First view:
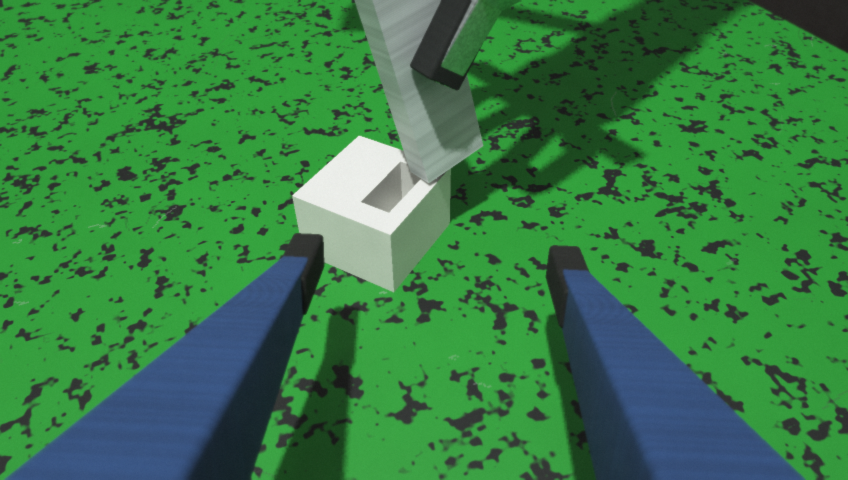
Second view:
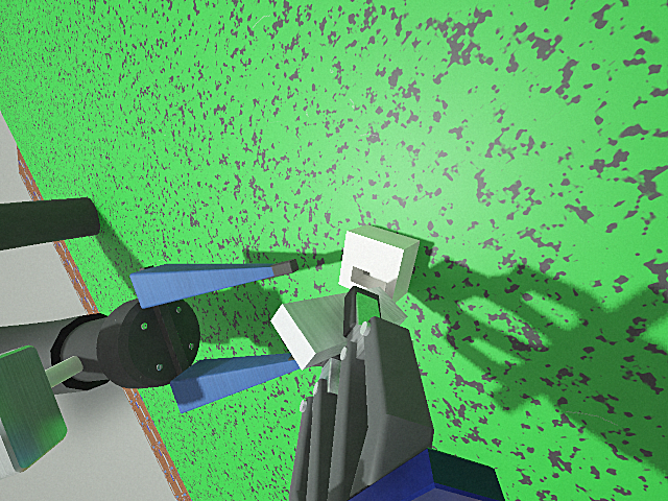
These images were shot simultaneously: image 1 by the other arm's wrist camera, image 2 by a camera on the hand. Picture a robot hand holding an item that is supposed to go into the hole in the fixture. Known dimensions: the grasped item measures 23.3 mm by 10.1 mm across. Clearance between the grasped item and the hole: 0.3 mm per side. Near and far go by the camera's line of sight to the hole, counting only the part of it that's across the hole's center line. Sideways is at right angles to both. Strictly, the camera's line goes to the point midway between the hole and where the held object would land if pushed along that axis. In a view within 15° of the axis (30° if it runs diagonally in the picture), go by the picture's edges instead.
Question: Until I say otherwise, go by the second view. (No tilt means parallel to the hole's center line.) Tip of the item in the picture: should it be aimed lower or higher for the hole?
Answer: higher
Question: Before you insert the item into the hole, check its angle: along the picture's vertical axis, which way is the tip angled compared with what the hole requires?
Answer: Down
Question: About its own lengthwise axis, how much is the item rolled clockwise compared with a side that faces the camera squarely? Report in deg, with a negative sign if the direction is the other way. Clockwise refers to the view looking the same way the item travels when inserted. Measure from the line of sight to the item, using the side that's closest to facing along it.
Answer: -27.7
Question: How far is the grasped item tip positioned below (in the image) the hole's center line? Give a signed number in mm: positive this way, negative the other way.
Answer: 19.6
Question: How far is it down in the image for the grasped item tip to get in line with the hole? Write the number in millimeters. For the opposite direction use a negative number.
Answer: -19.6
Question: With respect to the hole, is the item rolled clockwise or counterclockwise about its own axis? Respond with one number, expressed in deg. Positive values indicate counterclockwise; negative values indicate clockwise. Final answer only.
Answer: -22.3
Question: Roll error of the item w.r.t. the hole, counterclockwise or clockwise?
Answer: clockwise
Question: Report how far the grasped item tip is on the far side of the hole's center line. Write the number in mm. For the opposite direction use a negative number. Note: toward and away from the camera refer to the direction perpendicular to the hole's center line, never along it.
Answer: -2.6
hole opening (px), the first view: (395, 186)
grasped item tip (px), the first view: (447, 158)
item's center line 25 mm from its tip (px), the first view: (428, 93)
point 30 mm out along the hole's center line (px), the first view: (390, 105)
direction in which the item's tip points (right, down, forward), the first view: [0.24, 0.71, 0.66]
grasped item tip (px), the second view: (388, 307)
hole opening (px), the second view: (367, 280)
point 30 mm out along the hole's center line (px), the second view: (339, 297)
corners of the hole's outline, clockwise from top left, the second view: (352, 265), (387, 279), (383, 295), (350, 281)
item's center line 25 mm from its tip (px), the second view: (365, 313)
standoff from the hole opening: 2.9 mm
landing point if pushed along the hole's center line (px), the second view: (390, 305)
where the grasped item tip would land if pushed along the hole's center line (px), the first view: (446, 166)
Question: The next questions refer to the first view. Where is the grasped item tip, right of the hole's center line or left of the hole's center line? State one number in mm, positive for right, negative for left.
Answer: 17.0
